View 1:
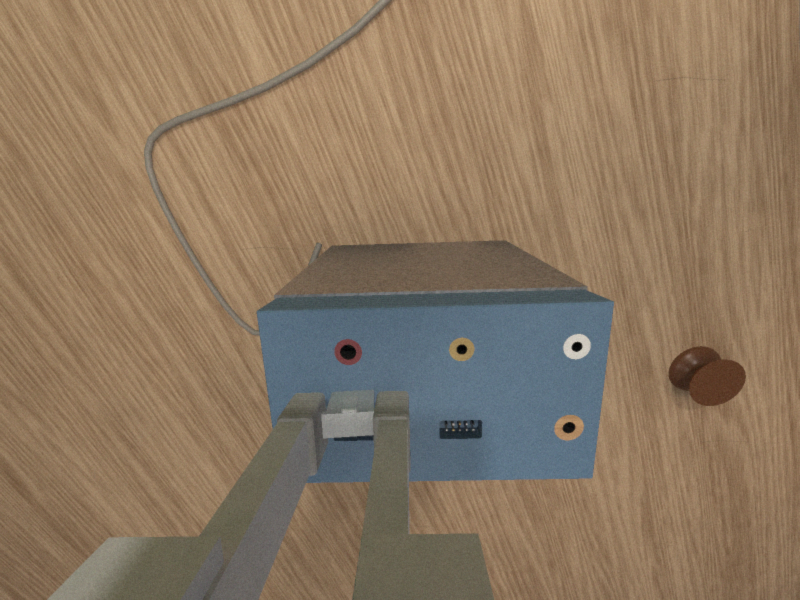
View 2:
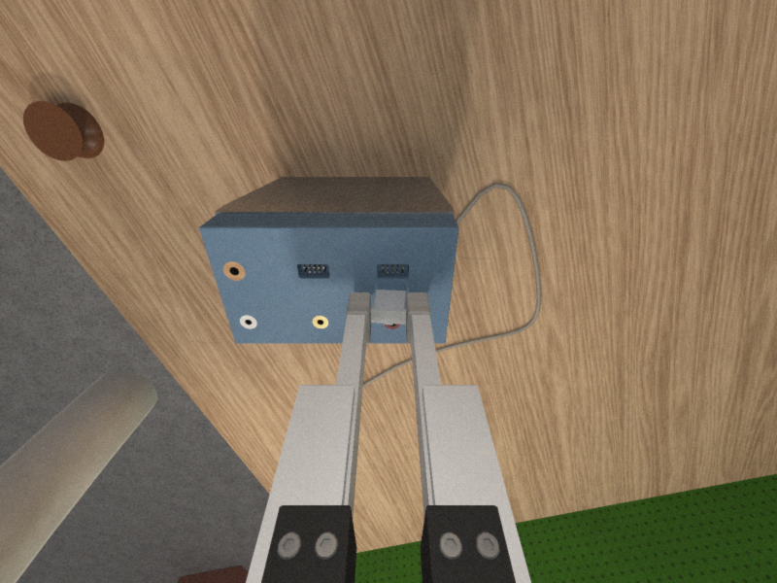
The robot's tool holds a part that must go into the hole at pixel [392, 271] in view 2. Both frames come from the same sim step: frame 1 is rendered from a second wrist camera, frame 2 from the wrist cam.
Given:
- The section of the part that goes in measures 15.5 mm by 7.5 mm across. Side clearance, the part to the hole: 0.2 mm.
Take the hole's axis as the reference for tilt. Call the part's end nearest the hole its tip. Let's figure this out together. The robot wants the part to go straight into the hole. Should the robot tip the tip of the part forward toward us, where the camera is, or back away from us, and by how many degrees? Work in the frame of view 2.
Back away from us, 5 degrees.

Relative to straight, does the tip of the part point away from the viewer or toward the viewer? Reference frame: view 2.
toward

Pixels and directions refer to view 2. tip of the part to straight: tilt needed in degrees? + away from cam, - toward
+5°

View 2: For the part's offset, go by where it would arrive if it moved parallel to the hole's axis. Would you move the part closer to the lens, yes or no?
Yes

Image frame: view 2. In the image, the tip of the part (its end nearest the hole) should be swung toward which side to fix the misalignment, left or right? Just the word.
left

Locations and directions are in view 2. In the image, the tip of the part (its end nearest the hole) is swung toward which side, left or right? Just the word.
right

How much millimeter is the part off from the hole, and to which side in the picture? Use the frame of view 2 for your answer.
1.1 mm to the left

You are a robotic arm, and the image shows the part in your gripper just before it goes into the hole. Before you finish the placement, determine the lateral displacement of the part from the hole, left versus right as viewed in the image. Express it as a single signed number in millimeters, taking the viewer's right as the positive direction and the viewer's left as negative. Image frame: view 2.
-1.1 mm

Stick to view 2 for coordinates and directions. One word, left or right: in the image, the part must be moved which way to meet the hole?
right
